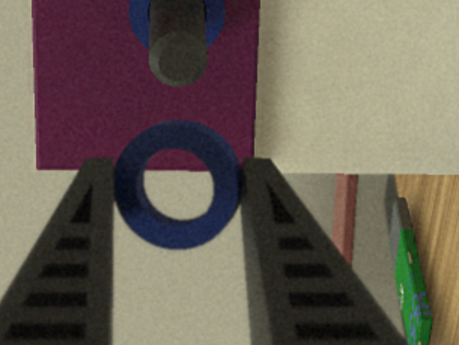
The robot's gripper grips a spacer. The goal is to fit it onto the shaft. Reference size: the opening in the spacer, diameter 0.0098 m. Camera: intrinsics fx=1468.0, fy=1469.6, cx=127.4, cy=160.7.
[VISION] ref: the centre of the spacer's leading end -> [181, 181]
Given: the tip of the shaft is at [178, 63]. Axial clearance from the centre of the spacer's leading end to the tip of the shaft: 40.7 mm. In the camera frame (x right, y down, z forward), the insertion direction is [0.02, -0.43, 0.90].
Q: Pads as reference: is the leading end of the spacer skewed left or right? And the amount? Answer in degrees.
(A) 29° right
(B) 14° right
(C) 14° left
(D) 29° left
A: B
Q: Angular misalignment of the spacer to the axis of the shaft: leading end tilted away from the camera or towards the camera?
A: away
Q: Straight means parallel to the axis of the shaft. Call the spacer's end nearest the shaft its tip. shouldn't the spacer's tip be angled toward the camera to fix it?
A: yes
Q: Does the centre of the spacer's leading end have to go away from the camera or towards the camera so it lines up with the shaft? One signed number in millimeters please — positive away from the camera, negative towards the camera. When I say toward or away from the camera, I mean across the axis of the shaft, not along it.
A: 0
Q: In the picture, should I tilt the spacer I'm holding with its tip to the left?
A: Yes
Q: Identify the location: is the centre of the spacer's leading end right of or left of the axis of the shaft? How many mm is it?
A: 0 mm
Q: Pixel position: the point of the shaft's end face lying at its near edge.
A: [177, 44]
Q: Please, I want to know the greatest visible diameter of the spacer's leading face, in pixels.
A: 126 px
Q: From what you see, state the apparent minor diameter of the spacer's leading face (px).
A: 120 px
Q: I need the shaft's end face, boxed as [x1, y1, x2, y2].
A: [158, 44, 198, 81]
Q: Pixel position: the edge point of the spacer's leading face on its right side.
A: [243, 182]
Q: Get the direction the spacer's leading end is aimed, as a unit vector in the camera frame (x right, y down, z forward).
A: [0.25, -0.17, 0.95]
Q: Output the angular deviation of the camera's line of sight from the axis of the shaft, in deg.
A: 22°
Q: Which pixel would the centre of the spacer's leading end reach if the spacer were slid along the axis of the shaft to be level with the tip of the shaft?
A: [178, 63]
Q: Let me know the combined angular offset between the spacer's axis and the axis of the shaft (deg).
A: 20°
